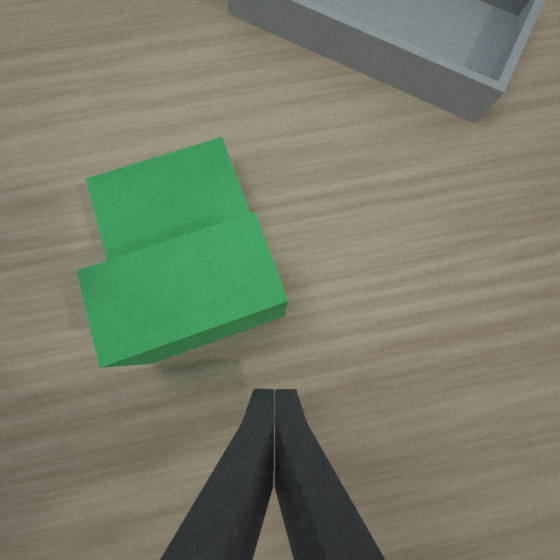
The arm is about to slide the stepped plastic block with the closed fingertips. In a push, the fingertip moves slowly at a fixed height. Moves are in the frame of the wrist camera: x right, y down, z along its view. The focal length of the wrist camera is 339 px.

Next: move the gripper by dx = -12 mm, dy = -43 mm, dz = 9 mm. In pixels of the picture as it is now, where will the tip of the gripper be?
(239, 287)

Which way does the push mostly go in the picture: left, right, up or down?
up

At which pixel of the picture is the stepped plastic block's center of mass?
(188, 262)

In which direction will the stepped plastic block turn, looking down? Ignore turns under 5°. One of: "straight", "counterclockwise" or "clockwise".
counterclockwise

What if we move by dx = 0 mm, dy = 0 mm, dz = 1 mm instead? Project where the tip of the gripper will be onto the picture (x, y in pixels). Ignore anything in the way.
(274, 417)

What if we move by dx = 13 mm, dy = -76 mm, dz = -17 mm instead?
(320, 168)

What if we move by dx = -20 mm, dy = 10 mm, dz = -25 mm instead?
(192, 498)
